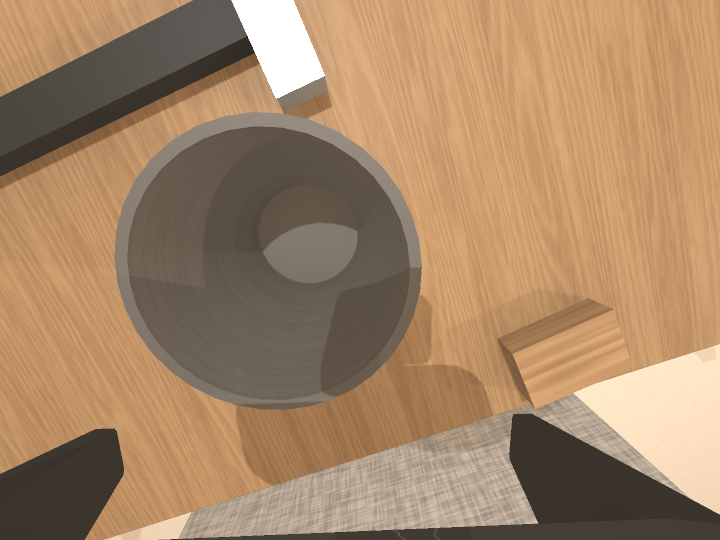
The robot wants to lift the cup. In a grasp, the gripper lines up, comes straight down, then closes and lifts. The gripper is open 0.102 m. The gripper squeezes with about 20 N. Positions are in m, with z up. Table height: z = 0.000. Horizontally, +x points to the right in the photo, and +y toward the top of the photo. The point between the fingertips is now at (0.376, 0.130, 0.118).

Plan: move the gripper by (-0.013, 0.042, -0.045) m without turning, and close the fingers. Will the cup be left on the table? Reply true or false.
false

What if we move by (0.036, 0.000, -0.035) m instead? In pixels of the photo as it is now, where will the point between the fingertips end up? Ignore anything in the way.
(426, 373)

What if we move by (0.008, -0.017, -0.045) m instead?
(348, 401)

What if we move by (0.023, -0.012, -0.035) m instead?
(389, 403)
